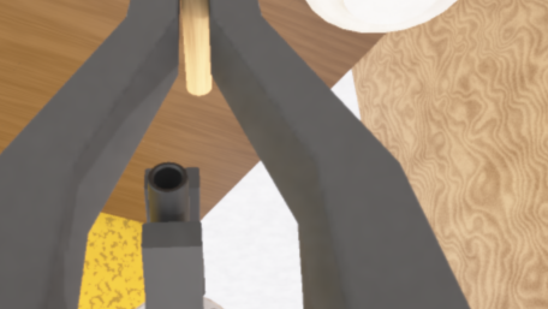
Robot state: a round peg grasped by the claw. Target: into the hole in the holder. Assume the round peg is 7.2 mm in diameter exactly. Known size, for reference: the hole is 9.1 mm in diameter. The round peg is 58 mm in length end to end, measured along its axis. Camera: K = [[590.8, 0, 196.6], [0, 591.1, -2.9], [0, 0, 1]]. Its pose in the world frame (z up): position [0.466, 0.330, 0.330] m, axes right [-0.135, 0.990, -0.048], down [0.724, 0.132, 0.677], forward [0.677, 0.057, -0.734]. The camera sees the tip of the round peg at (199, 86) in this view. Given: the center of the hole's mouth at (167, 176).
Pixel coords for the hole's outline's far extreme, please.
(167, 165)
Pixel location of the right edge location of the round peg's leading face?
(211, 86)
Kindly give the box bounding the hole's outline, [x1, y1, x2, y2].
[153, 165, 181, 187]
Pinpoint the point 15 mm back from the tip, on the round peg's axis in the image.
(197, 46)
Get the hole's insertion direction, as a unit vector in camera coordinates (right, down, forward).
[0.01, 0.85, 0.52]
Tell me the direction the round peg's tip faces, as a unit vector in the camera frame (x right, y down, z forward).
[0.04, 0.84, 0.55]
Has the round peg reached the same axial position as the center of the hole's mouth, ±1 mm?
no
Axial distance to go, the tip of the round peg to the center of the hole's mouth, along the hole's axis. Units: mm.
36.5 mm
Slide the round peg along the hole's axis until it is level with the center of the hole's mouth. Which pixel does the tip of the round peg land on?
(199, 174)
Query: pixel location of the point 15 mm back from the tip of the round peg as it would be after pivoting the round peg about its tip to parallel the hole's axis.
(199, 44)
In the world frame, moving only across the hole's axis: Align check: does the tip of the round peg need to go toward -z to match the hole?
no
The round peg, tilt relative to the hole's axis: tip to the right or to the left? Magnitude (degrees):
2 deg right
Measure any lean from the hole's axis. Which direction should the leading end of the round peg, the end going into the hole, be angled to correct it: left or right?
left
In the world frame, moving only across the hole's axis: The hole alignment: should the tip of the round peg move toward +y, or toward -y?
-y
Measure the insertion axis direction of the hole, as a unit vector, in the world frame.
[0.97, 0.15, 0.20]
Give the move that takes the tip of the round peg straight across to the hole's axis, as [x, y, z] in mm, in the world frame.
[1.3, -10.1, 1.2]
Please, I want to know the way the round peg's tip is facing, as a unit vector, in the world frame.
[0.97, 0.18, 0.16]
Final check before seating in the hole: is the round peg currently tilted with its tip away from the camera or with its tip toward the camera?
It is tilted with its tip 2° away from the camera.
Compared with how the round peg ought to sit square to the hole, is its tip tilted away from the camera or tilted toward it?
Away from the camera
